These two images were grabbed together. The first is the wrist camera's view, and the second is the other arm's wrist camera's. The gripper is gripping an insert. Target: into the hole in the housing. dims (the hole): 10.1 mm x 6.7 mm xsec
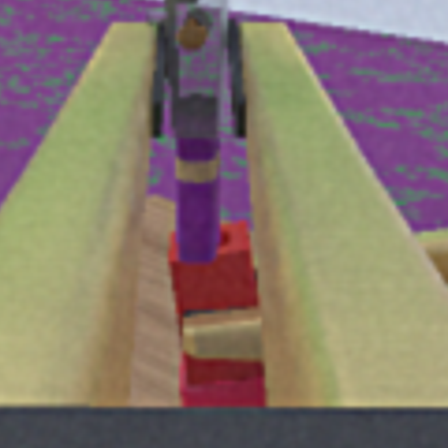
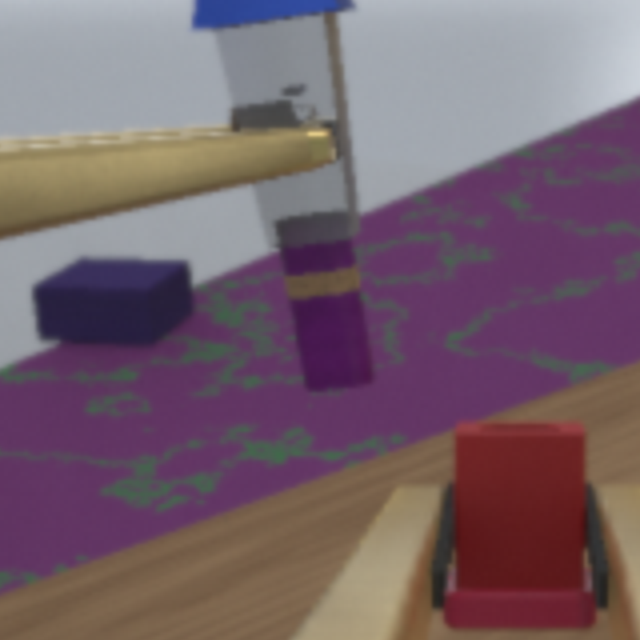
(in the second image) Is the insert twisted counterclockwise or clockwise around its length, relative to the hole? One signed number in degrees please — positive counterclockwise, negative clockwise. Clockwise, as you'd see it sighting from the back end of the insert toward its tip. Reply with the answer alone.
-6

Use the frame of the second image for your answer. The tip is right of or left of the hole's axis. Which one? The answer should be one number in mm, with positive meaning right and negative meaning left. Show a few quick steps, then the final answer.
Tip at (340, 384), hole at (520, 427)
Gap along the axis ≈ 5.4 mm
Pushed straight in, it lands at (341, 426)
Its miss has a component of 178.5 px left
Scale that way ≈ 7.92 px/mm
Offset = 178.5 / 7.92 = 22.5 mm
So: -22.5

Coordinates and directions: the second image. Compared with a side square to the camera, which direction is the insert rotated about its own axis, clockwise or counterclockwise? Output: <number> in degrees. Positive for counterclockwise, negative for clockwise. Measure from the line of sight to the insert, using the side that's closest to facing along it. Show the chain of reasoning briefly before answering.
Across its tip, its midline runs from (308, 388) to (373, 380)
Square to the camera, that would run from (307, 390) to (374, 378)
So it's rolled about 15° clockwise
So: -15

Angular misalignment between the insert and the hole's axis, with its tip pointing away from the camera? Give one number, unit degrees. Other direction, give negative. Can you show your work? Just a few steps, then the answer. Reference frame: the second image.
If it were straight, the insert would be seen about 85° from end-on
It's seen about 77° from end-on
Its back end leans 85 - 77 = 8° toward the camera, so its tip points away from the camera
So: +8

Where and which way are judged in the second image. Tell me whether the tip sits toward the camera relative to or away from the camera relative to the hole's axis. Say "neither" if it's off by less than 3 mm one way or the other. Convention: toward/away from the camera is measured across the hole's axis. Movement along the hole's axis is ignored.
neither

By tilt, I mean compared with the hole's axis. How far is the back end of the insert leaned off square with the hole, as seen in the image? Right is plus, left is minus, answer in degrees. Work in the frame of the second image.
-9°

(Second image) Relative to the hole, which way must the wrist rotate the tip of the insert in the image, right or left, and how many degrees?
Left, 9 degrees
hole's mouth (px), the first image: (208, 240)
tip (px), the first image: (198, 250)
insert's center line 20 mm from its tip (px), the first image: (198, 114)
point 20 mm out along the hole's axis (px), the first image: (189, 116)
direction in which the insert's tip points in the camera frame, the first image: [0.00, 0.98, 0.19]
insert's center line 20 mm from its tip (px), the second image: (313, 227)
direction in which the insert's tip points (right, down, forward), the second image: [0.14, 0.96, 0.25]
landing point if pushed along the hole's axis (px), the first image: (204, 287)

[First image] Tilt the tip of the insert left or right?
Right

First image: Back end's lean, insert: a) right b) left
a
